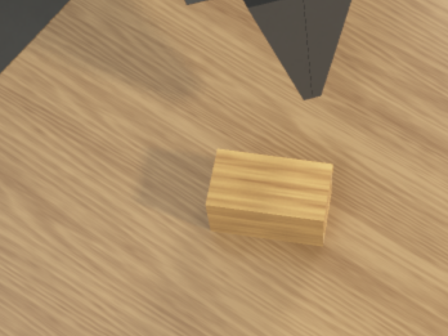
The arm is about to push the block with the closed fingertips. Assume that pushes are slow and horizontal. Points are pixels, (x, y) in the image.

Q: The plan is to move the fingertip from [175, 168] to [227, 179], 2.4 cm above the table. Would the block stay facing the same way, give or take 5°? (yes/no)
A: yes
